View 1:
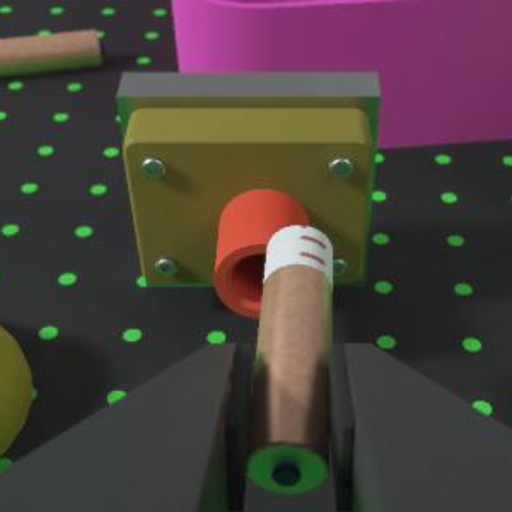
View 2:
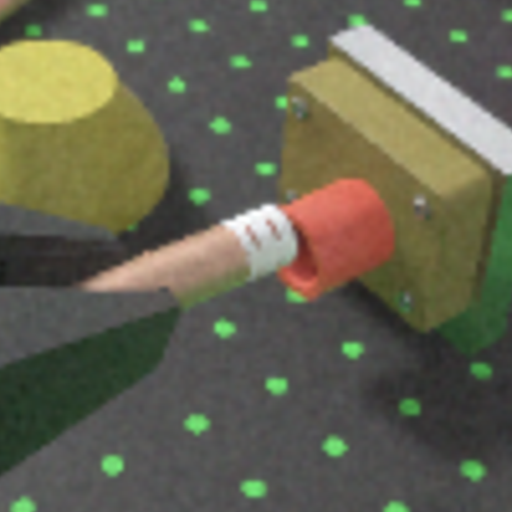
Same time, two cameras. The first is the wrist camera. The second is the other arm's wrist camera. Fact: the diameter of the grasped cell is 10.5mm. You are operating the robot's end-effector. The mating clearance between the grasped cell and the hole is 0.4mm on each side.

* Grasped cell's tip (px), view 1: (300, 251)
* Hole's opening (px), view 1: (262, 283)
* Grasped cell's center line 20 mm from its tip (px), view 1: (294, 337)
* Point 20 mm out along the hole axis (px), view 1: (259, 361)
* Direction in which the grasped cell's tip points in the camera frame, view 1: [0.05, -0.72, 0.69]
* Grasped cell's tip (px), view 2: (280, 234)
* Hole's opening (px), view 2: (293, 254)
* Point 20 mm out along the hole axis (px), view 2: (204, 297)
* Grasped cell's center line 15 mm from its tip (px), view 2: (205, 265)
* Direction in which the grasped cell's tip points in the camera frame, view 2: [0.80, -0.34, 0.49]
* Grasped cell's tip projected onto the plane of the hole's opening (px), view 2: (323, 213)
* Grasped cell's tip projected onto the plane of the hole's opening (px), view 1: (299, 215)
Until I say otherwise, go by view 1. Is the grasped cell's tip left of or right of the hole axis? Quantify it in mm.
6 mm right
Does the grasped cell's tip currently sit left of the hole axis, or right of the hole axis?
Right
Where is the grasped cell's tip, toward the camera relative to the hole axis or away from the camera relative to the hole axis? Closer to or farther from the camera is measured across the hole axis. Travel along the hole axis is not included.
Toward
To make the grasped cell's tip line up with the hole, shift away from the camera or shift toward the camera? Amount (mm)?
15 mm away
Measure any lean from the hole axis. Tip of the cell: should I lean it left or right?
Left.
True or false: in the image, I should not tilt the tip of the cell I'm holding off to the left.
False
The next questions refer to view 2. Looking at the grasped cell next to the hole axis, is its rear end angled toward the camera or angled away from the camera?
Away
